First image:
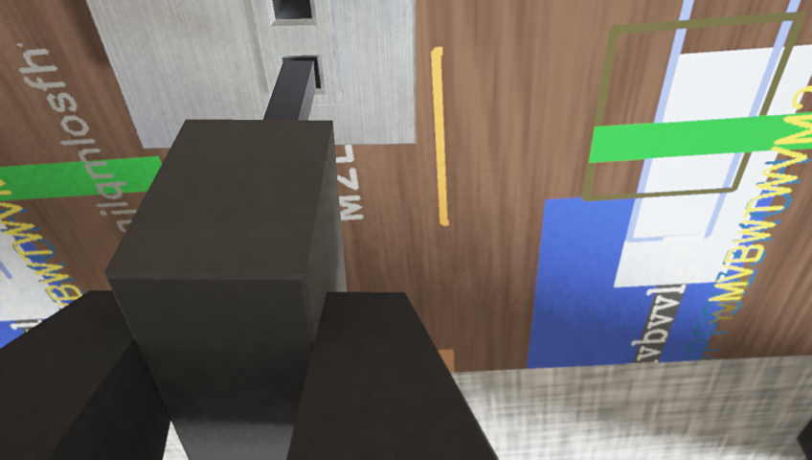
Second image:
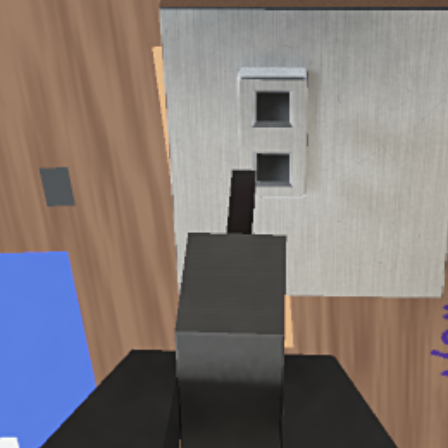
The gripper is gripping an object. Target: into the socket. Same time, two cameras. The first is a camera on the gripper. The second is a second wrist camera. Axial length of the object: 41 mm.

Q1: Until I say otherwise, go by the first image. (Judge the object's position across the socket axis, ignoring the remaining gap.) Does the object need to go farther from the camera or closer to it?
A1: Farther from the camera, by 1.4 mm.
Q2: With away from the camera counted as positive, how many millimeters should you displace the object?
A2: 1.4 mm
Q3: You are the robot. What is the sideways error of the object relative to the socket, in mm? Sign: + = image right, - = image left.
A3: +3.6 mm
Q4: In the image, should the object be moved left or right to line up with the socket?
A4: Left
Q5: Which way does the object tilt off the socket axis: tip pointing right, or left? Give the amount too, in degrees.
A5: 1.3 degrees right
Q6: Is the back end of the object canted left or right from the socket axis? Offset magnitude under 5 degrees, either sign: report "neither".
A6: neither
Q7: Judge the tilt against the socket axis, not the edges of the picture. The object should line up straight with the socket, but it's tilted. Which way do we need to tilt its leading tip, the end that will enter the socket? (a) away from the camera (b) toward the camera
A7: b
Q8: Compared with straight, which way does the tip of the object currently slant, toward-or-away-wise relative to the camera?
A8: Away from the camera
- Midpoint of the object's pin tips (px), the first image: [304, 117]
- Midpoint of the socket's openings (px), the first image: [296, 40]
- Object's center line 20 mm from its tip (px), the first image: [280, 216]
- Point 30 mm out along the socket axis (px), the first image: [264, 157]
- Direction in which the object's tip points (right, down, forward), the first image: [0.00, -0.66, 0.76]
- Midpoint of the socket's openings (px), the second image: [272, 140]
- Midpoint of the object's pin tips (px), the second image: [243, 211]
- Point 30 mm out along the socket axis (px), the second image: [266, 242]
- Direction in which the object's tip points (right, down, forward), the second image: [0.04, -0.61, 0.79]
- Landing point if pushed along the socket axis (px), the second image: [250, 140]
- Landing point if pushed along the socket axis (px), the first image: [320, 39]
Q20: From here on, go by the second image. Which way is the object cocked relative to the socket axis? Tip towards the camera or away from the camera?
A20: Towards
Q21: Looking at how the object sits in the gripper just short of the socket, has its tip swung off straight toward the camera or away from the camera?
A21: Its tip has swung 2.6° toward the camera.
